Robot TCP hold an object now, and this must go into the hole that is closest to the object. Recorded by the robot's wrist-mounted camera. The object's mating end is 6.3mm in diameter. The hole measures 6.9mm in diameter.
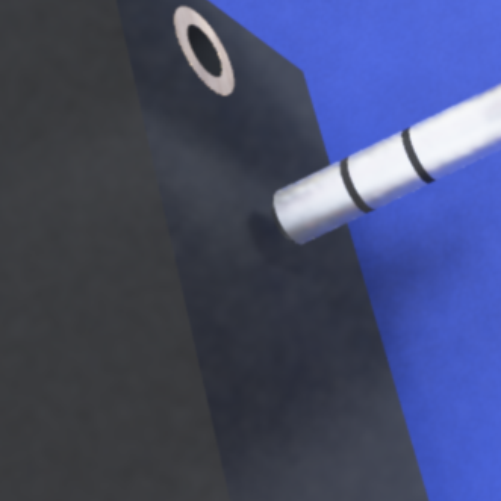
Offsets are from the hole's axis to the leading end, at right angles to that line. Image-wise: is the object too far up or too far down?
Too far down

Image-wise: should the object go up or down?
Up

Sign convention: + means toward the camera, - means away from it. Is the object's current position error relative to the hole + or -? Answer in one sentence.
The error is +.
